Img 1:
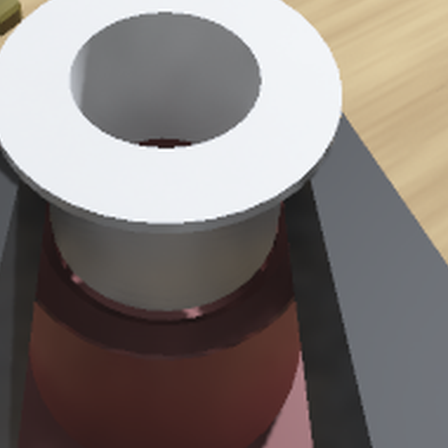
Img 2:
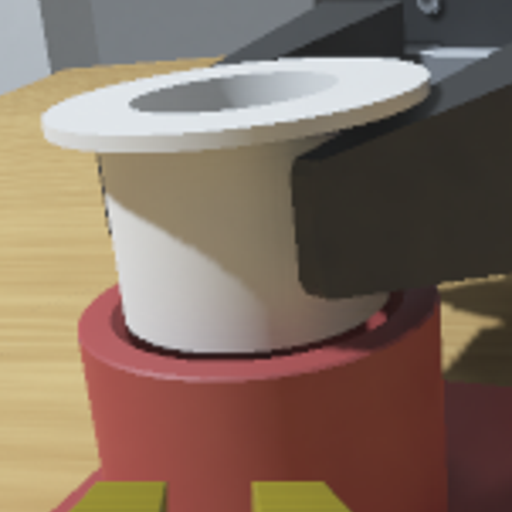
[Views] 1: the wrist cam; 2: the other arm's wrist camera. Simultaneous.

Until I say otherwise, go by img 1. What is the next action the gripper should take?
It's lined up and straight, so push it straight in.
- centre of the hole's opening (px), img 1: (165, 204)
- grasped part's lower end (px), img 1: (164, 203)
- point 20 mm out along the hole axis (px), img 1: (165, 118)
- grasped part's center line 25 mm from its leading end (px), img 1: (165, 93)
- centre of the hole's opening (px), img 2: (255, 299)
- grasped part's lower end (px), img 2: (255, 298)
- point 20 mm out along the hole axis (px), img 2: (240, 160)
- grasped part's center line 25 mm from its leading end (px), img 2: (236, 121)
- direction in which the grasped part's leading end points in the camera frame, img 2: [0.12, 0.93, 0.35]
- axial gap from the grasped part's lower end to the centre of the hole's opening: 0.0002 m
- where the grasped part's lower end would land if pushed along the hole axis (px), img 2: (255, 299)
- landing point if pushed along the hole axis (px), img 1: (164, 203)

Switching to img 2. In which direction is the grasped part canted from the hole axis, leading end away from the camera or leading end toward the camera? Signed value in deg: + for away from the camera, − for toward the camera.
-0.1
